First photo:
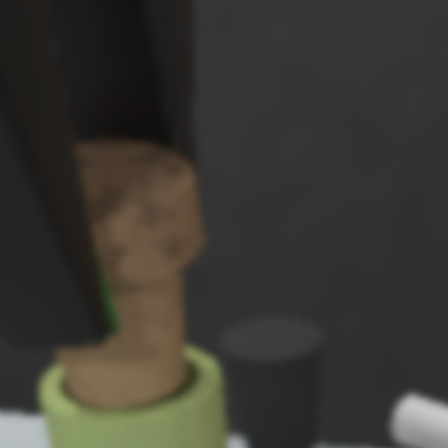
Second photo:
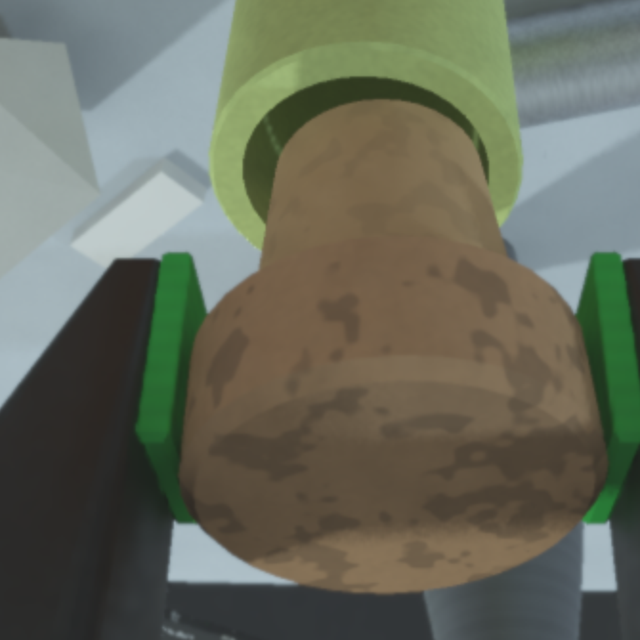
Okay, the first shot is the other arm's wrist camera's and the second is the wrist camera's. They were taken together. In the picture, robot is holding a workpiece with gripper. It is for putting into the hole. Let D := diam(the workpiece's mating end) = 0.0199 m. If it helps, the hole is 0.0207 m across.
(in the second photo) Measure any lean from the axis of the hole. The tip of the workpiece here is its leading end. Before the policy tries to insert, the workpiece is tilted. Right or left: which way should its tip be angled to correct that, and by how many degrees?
Right, 2 degrees

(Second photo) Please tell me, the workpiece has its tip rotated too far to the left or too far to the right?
Too far to the left.

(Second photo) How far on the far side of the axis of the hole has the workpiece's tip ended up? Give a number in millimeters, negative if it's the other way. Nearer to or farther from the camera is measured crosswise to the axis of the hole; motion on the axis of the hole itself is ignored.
0.0

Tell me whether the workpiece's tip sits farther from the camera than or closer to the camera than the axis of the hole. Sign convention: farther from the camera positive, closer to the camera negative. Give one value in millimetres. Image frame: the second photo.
0.0

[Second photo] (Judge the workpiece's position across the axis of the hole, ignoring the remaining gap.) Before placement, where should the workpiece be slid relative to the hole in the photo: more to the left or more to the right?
It should be slid more to the left.

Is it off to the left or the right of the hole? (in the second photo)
right

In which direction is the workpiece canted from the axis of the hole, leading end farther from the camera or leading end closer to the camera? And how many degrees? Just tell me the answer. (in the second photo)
1 degree closer

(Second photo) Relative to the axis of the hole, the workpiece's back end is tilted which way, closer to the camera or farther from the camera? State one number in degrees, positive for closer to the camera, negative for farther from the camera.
-1
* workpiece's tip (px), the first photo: (127, 378)
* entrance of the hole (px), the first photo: (130, 378)
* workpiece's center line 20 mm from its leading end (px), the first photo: (103, 250)
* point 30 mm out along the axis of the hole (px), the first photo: (100, 179)
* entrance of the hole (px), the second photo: (366, 179)
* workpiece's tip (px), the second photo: (379, 183)
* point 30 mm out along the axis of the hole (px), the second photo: (358, 482)
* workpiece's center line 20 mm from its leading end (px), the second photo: (388, 371)
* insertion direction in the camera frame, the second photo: [0.00, -0.75, 0.66]
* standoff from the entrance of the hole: 0.5 mm
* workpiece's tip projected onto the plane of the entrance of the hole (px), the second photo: (379, 178)
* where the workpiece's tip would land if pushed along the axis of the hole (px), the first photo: (127, 381)
